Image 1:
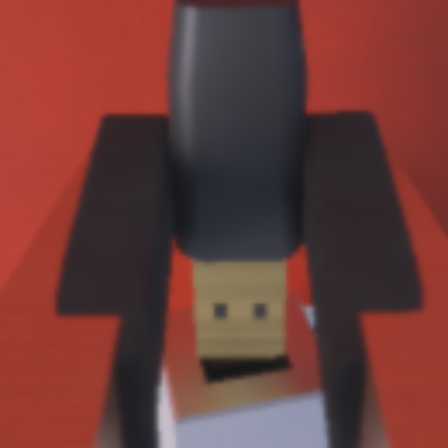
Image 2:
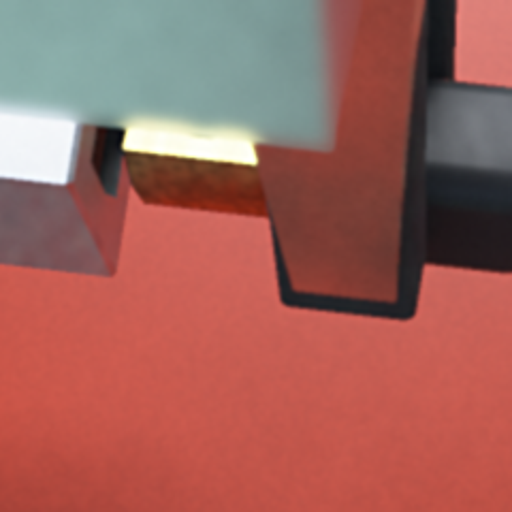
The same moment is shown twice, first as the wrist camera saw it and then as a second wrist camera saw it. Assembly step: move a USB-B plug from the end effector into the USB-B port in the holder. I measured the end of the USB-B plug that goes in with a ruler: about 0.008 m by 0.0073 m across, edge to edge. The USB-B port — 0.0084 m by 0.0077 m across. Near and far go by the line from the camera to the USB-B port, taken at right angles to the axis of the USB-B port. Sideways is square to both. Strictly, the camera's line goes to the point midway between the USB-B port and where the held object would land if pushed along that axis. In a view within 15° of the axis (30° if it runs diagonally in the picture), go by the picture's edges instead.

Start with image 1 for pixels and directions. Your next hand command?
Twist the USB-B plug 13 deg counterclockwise, as seen from its tail end. Then slide it straight in.
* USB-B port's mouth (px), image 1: x=240, y=348
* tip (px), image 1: x=240, y=330
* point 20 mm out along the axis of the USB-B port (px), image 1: x=238, y=174
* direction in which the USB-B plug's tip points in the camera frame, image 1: [0.01, 0.86, 0.50]
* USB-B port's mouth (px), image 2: x=111, y=136
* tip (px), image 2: x=139, y=140
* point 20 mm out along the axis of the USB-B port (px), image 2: x=371, y=166
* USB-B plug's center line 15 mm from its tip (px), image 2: x=335, y=162
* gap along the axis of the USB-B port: 2.2 mm
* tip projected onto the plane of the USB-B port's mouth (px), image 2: x=111, y=137
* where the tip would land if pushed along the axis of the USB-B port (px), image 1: x=240, y=347
